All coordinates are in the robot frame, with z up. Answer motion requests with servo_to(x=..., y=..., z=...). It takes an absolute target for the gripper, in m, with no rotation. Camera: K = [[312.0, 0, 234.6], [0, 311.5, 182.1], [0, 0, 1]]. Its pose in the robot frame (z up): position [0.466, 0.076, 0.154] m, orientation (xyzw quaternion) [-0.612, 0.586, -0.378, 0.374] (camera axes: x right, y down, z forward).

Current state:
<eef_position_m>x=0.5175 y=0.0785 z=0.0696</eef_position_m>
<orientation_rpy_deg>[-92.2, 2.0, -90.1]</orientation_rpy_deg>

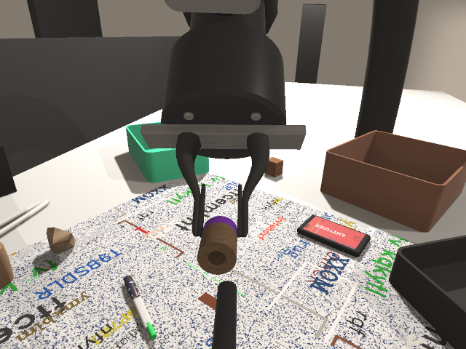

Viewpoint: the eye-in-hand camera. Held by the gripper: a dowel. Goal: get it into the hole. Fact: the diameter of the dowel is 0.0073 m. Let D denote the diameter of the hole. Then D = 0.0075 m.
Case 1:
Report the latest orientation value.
[-92.2, 2.0, -90.1]

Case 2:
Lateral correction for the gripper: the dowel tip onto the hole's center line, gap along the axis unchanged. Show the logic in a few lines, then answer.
Now at x=0.5175 y=0.0785 z=0.0696
Move by x=0.0000 y=0.0054 z=-0.0007
x: 0.5175 + 0.0000 = 0.5175
y: 0.0785 + 0.0054 = 0.0839
z: 0.0696 - 0.0007 = 0.0689
Answer: servo_to(x=0.5175, y=0.0839, z=0.0689)
